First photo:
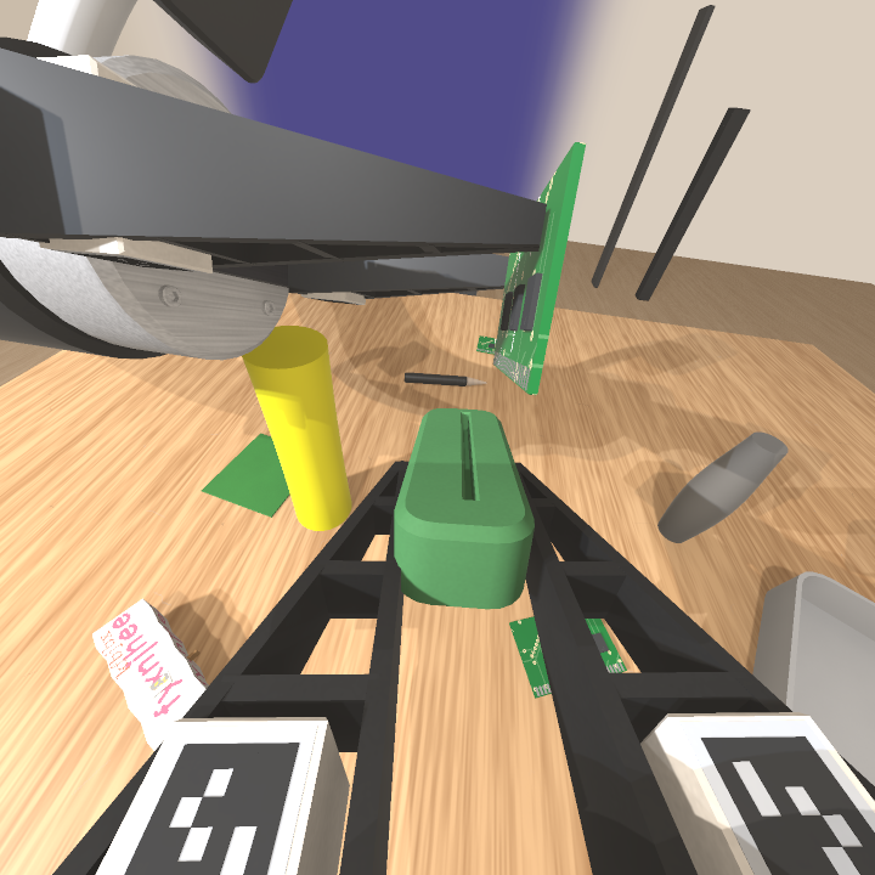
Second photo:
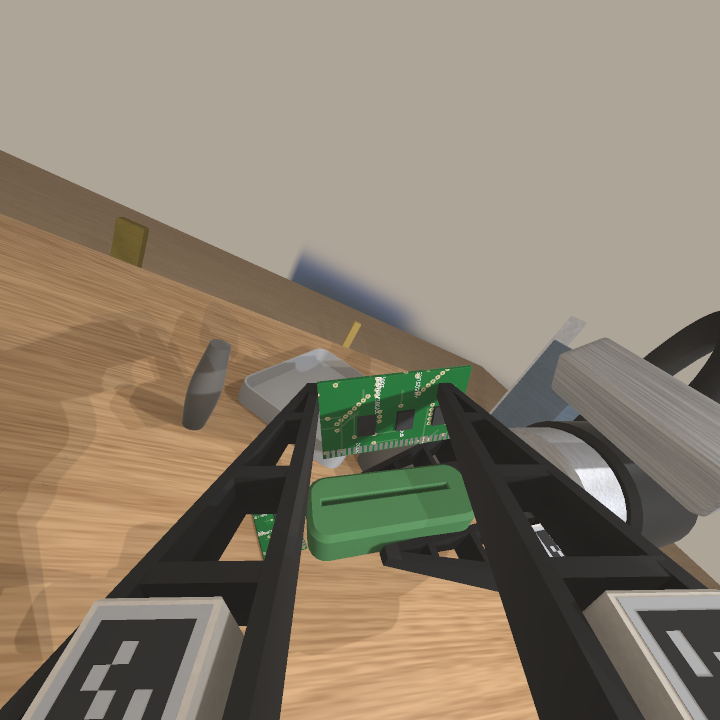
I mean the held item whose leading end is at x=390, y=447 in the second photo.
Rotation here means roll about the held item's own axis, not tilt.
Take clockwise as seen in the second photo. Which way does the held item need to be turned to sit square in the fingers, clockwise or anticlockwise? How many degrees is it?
11.0 degrees clockwise
